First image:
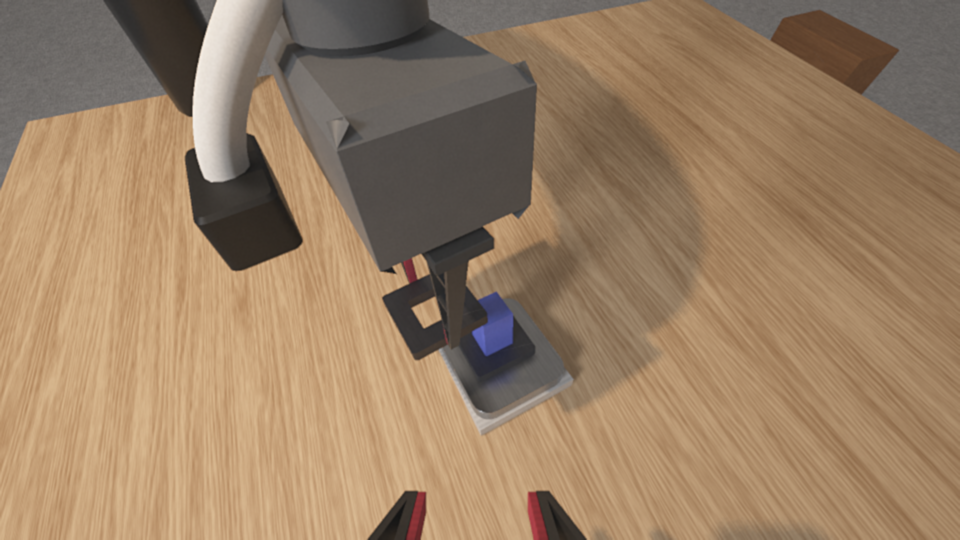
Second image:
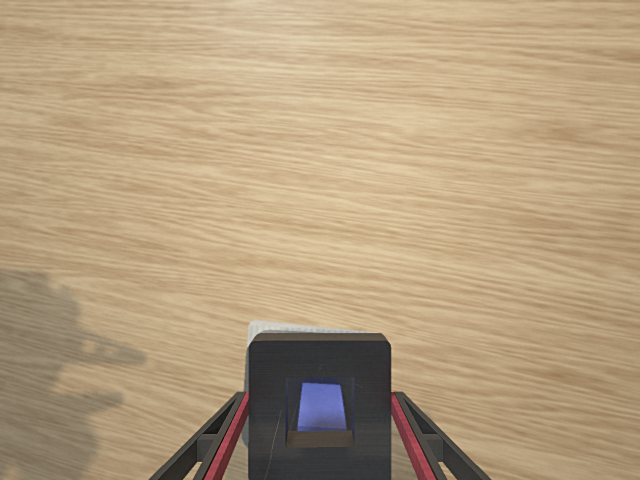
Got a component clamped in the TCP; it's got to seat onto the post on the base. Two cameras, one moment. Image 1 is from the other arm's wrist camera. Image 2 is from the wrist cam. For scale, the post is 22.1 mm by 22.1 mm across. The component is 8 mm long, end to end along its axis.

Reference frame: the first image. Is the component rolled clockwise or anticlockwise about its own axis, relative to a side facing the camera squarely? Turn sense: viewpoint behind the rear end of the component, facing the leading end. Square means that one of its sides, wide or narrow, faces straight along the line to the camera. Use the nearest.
anticlockwise
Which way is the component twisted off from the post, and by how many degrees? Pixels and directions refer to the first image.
Counterclockwise, 3°
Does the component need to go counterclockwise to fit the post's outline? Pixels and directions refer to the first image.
No
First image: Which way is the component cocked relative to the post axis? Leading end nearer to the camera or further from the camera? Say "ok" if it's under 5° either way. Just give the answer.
ok
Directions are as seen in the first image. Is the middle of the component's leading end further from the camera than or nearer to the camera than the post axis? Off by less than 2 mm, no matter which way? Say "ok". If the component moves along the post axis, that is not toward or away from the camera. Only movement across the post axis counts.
nearer
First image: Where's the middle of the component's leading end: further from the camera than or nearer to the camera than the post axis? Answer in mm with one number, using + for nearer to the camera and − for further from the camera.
+15.0
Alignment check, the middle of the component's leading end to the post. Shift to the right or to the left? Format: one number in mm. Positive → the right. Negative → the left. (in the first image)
+35.2
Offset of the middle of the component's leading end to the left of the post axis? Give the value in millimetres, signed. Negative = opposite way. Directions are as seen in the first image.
+35.2
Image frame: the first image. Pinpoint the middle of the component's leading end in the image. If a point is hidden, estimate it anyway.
[435, 313]
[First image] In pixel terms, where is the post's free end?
[490, 308]
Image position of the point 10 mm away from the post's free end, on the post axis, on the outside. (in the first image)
[489, 299]
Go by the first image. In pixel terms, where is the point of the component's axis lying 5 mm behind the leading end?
[433, 308]
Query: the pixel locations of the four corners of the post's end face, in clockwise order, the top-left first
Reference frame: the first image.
[468, 303], [496, 291], [512, 313], [483, 327]
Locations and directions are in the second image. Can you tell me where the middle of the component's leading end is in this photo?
[319, 398]
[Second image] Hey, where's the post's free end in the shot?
[320, 451]
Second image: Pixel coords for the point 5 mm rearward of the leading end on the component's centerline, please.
[320, 407]
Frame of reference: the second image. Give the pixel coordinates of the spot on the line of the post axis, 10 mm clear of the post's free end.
[320, 470]
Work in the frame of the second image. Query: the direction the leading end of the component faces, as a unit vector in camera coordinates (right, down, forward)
[-0.01, 0.01, 1.00]
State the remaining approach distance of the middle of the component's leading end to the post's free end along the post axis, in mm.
24.6 mm
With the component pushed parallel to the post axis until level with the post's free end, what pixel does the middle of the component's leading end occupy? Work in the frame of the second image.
[319, 367]
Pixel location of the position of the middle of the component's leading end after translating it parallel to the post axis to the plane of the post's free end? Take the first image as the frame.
[440, 335]
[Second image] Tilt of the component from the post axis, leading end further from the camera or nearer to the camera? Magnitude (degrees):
0°
